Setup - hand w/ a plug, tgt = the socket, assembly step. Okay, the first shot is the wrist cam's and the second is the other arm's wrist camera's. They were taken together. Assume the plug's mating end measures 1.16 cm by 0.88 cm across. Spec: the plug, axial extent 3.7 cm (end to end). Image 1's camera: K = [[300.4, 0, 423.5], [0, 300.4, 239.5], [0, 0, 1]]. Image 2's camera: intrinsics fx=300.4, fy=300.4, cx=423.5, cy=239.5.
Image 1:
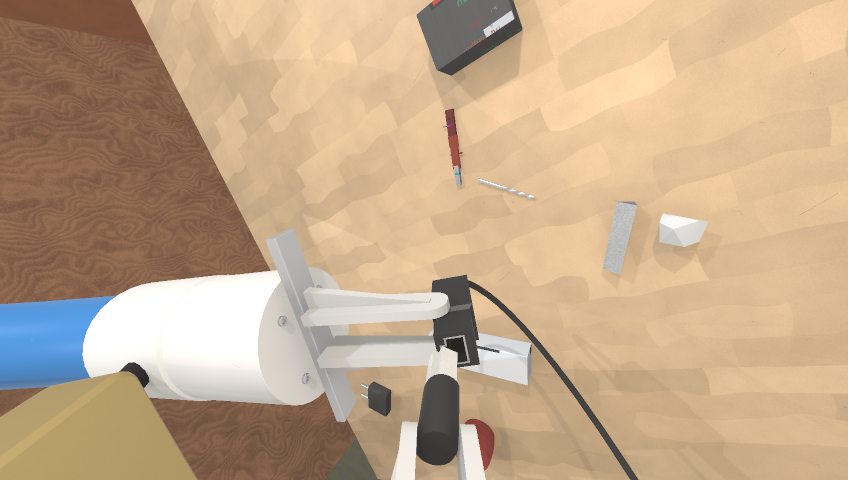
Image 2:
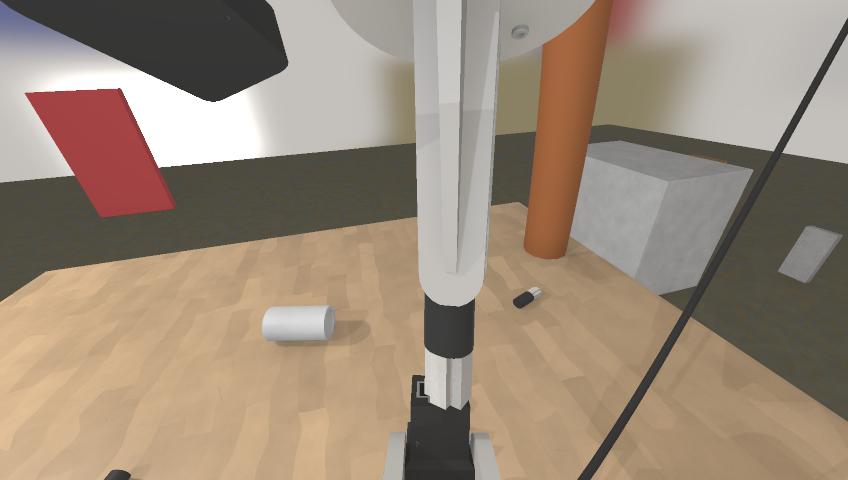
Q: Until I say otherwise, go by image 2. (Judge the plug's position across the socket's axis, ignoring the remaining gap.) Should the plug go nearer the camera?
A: No
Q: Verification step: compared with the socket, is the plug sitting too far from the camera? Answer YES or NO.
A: NO
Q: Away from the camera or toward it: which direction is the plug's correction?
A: Away from the camera.
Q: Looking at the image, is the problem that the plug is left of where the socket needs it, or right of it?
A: It's right of it.
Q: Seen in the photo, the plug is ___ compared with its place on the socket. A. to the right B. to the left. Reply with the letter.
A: A
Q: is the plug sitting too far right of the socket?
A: yes
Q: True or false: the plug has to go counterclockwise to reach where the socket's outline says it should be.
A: True.
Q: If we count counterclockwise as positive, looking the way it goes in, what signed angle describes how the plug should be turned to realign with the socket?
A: 35°
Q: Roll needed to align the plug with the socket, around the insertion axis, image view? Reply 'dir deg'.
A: ccw 35
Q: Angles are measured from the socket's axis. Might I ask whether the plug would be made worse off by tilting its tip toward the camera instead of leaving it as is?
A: No
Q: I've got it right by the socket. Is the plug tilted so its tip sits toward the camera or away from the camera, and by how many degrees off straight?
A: Tip away from the camera, 4°
